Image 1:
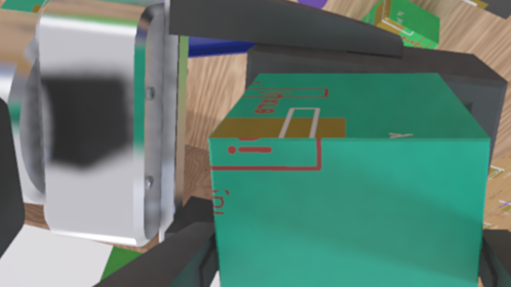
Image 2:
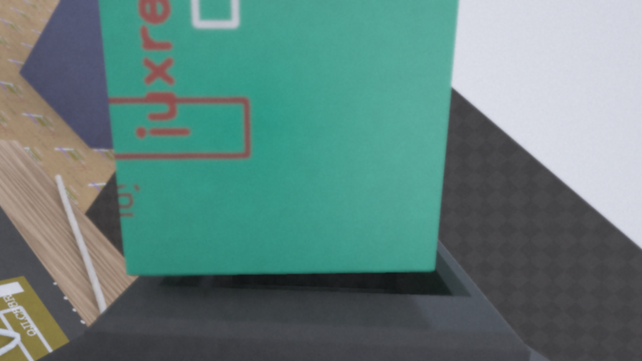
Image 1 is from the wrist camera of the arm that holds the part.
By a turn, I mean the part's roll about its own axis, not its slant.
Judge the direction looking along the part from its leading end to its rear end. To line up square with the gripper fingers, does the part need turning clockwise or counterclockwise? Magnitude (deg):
0°
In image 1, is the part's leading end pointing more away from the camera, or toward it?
Away
